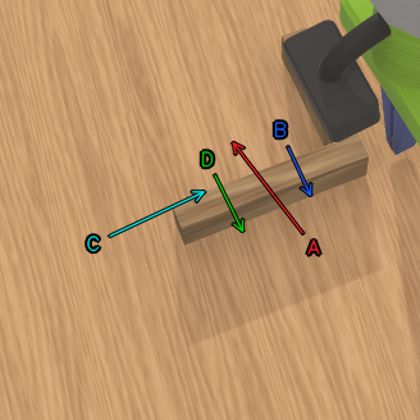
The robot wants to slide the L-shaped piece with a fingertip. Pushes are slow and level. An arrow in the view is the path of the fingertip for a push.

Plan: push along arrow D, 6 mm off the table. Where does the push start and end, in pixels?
From [214, 175] to [242, 231]

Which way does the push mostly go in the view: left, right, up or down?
down

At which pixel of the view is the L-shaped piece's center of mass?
[290, 150]

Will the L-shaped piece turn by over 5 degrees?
Yes
